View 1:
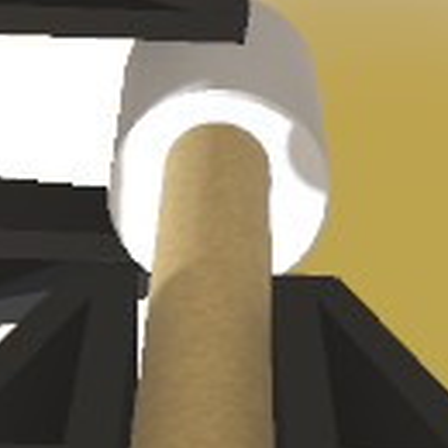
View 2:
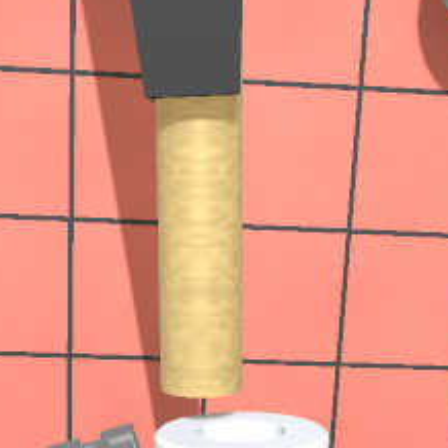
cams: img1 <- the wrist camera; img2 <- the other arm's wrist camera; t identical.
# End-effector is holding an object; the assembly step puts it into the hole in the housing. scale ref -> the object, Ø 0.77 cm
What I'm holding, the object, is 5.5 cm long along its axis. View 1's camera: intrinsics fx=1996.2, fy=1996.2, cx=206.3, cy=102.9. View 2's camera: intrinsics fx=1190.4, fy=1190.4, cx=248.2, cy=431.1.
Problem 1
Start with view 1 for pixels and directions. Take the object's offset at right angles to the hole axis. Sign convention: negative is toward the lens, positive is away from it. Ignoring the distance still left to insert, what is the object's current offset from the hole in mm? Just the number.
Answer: -4
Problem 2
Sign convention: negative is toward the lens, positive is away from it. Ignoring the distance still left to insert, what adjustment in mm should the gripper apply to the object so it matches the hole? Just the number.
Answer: 4
